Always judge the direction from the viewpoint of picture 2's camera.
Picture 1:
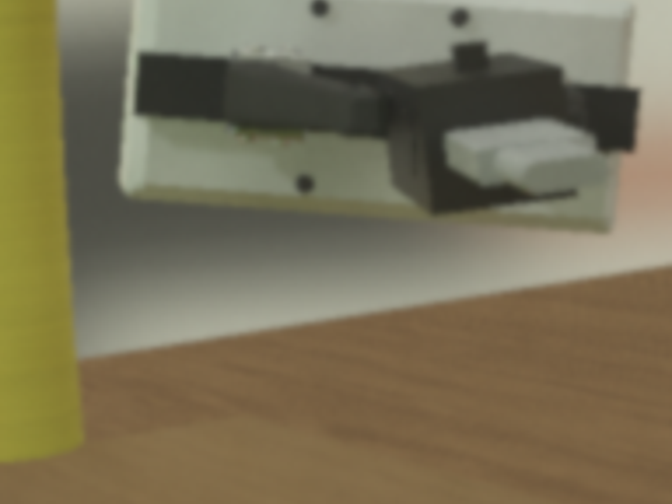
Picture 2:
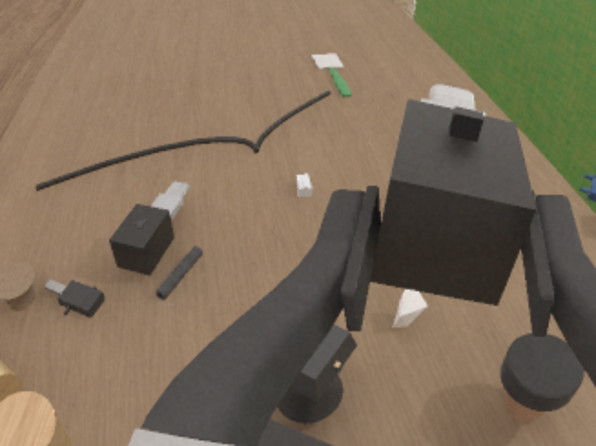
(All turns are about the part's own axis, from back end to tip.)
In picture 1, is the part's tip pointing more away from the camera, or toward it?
toward

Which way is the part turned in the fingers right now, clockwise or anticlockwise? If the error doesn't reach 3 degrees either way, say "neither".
clockwise

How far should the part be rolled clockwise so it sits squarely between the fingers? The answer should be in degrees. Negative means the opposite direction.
-12
